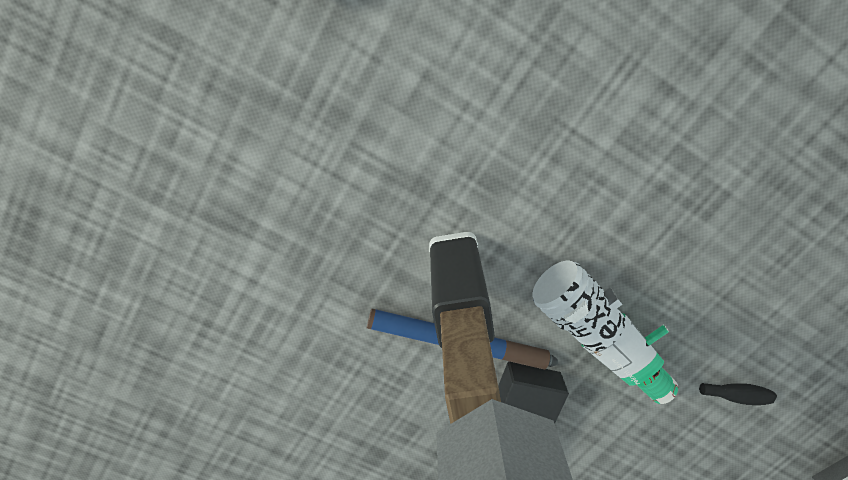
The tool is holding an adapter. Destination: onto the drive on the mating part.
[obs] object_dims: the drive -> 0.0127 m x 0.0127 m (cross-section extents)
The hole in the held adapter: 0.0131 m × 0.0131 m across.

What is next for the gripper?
Swing the adapter's back end 4 degrees further from the camera, pivoting on its leading end. Roll it 3 degrees anticlockwise, as seen from its back end. Shift the adapter 3.6 mm to the left. Then guide it straight on.
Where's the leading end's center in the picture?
[497, 451]
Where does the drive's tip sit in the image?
[475, 414]
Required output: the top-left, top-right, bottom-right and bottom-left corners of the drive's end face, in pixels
[449, 399], [495, 393], [500, 428], [456, 434]
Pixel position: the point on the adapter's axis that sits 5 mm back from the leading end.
[500, 469]
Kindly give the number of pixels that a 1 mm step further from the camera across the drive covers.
3.3
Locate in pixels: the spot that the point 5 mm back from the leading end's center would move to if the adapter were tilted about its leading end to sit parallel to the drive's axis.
[500, 470]
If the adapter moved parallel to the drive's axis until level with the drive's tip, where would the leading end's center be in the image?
[490, 413]
